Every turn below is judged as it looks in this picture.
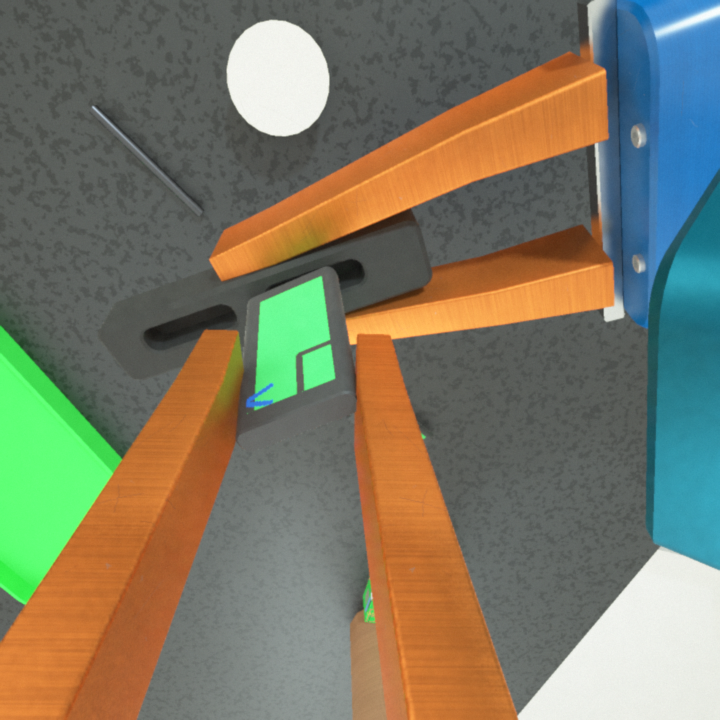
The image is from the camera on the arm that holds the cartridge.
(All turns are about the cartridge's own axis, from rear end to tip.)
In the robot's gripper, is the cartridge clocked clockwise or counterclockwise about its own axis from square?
counterclockwise
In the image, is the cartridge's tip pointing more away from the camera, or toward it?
away
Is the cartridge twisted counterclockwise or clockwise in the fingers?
counterclockwise
